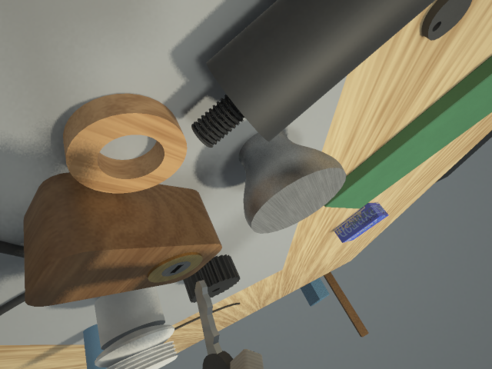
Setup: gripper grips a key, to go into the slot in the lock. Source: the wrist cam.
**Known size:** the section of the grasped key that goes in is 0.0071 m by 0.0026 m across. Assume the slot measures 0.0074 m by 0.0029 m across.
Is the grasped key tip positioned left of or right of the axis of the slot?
right
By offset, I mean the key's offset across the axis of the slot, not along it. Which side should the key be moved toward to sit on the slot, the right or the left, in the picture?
left
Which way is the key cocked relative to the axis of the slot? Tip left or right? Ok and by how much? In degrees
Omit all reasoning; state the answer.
8° right
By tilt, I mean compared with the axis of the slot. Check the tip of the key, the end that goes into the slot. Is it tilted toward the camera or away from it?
Toward the camera
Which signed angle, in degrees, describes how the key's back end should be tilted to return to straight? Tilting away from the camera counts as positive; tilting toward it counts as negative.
-11°
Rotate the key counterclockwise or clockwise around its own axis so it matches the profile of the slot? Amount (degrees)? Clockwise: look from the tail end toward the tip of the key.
8° clockwise
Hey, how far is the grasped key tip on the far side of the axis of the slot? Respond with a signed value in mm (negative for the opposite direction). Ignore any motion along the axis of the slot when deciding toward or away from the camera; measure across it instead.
-3.3
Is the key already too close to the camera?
Yes
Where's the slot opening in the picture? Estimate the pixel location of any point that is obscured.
(176, 268)
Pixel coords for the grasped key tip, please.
(200, 281)
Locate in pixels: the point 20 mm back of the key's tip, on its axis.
(211, 332)
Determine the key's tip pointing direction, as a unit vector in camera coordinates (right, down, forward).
[-0.28, -0.89, 0.36]
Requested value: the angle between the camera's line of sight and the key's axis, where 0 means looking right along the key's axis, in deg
85
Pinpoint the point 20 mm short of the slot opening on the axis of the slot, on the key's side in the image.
(191, 313)
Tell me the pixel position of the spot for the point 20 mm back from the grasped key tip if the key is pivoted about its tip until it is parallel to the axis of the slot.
(217, 329)
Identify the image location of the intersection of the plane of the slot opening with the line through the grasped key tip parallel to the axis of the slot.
(192, 259)
